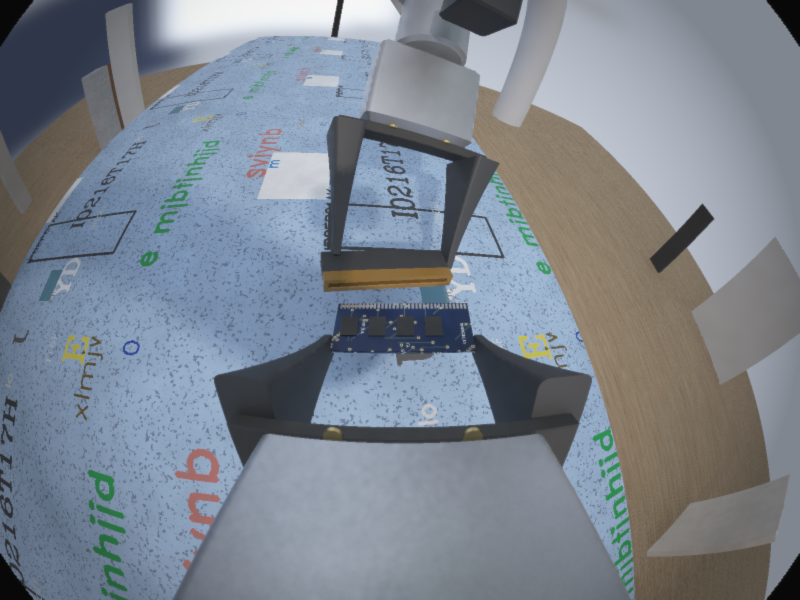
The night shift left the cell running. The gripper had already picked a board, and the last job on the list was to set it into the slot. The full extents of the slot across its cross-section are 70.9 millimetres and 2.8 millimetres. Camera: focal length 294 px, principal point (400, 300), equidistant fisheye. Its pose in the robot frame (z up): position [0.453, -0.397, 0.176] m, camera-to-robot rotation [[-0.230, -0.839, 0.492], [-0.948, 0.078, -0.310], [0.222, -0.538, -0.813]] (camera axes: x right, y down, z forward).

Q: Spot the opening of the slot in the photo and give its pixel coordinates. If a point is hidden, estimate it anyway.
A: (391, 283)

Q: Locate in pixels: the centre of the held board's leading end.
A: (402, 303)

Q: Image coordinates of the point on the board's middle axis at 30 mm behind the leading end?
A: (402, 351)

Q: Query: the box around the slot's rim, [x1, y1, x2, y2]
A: [329, 279, 447, 288]

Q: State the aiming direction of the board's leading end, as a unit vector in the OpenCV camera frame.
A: [0.01, -0.74, 0.67]

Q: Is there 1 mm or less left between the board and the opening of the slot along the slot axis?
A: No

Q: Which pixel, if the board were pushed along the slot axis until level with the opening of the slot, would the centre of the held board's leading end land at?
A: (395, 282)

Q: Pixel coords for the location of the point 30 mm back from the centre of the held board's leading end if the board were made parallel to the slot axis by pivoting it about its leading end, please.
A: (419, 351)

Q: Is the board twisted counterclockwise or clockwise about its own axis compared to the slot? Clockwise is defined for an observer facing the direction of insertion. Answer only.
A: Counterclockwise

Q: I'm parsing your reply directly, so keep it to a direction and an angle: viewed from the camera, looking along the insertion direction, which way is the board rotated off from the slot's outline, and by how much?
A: counterclockwise 12°

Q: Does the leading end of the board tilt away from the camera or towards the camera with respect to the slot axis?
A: Away

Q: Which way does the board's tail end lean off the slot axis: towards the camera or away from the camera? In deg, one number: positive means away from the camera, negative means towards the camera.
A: -7

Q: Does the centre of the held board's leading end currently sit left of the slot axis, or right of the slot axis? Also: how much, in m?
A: Right, 0.002 m

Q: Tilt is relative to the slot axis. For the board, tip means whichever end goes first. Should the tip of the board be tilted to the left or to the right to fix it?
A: The tip should be tilted to the left.

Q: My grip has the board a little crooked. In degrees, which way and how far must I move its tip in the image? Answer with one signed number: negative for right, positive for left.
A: 14°

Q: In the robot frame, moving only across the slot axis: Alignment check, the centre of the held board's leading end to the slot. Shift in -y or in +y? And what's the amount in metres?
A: +y, 0.002 m

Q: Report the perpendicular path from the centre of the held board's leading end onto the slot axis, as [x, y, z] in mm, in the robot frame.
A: [0.0, 2.1, -0.1]

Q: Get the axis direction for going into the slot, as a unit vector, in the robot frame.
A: [0.99, 0.00, -0.15]
